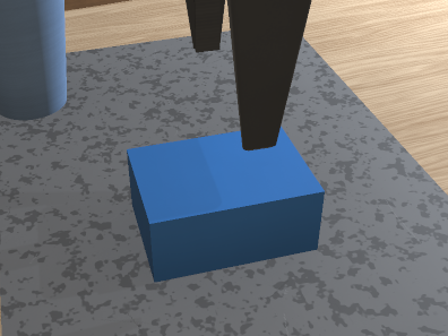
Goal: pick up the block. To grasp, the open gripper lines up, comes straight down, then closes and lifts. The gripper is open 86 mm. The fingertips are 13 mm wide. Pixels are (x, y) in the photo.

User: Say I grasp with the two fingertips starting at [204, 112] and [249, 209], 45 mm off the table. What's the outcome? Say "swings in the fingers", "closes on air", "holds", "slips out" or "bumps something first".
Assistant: closes on air
